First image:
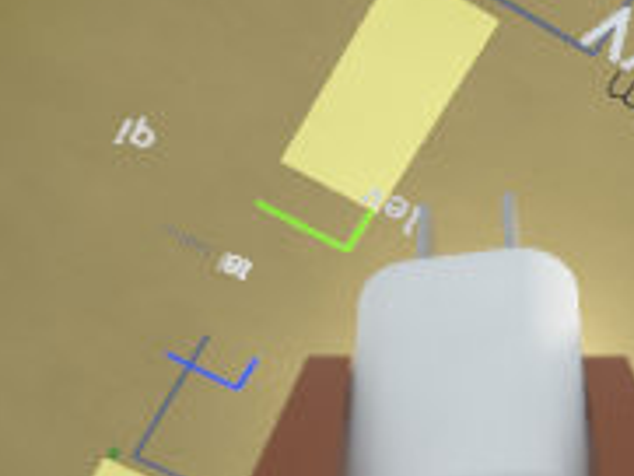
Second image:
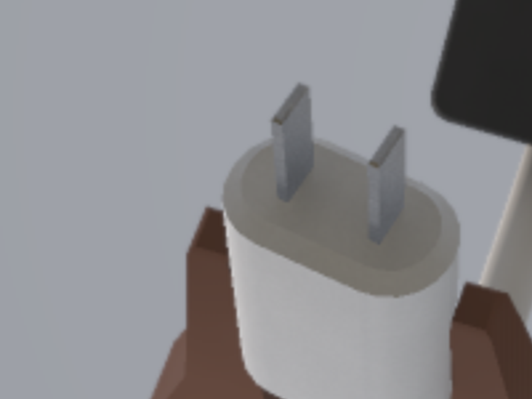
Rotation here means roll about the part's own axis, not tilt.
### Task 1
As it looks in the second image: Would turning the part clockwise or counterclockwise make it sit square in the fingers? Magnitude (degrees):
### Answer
counterclockwise, 10°
